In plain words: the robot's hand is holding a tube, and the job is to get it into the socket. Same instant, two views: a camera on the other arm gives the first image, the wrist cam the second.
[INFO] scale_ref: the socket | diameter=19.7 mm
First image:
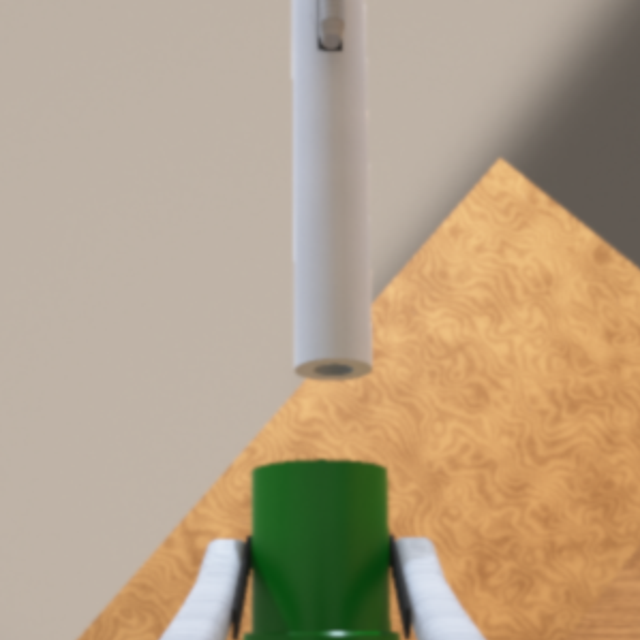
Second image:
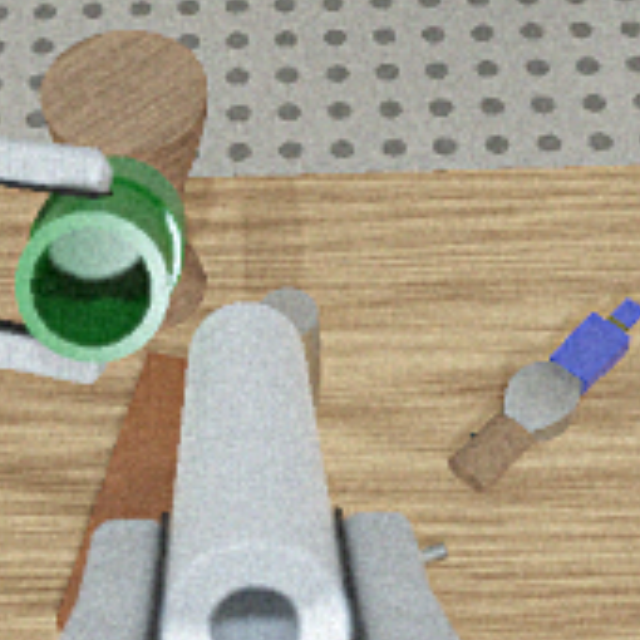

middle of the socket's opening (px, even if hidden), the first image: (319, 472)
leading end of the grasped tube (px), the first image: (333, 370)
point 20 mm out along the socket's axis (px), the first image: (318, 366)
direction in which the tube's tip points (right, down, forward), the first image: [0.01, 0.99, -0.16]
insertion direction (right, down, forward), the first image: [0.01, 0.99, -0.16]
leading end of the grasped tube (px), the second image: (246, 358)
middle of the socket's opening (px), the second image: (91, 288)
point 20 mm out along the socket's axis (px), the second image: (80, 318)
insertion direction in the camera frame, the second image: [0.01, -0.32, 0.95]
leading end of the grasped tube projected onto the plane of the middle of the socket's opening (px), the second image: (245, 314)
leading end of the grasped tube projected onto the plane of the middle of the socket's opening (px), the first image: (335, 492)

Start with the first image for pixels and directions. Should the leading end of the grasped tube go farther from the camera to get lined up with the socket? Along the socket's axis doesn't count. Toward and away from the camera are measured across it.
no
